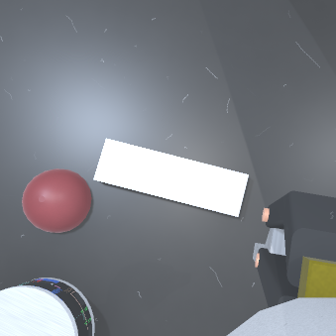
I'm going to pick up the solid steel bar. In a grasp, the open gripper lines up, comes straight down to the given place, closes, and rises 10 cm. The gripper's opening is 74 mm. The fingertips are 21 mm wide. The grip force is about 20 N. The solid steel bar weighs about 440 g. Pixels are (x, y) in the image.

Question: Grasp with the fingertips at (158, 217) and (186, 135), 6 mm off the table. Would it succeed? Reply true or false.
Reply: true
